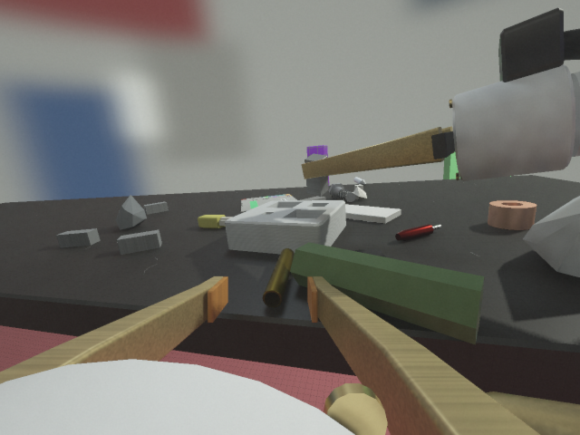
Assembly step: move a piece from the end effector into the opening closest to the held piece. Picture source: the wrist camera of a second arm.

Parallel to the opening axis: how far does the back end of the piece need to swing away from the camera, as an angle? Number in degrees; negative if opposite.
20.4
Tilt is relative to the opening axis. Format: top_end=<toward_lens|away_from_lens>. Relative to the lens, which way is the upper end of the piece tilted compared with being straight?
top_end=toward_lens
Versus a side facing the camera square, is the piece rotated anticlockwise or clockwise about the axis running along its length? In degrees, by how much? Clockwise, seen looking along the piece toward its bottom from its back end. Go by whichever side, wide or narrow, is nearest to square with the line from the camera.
Hard to tell from this view: somewhere between 45.0° clockwise and 14.0° clockwise. A closer look or another angle would help.
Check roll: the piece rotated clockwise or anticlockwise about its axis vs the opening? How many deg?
Can't tell exactly from this view: probably between 20.0° clockwise and 10.0° anticlockwise. A closer look or another angle would help.
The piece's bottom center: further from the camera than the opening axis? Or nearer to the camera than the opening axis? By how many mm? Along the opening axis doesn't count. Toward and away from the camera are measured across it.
Unclear from this view: somewhere between 21.0 mm nearer and 1.0 mm further. I'd look again from closer, or from another side.
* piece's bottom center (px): (317, 191)
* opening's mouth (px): (318, 204)
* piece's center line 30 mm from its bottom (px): (316, 163)
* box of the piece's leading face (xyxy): [307, 186, 328, 197]
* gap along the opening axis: 15.1 mm
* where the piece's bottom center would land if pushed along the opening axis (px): (318, 206)
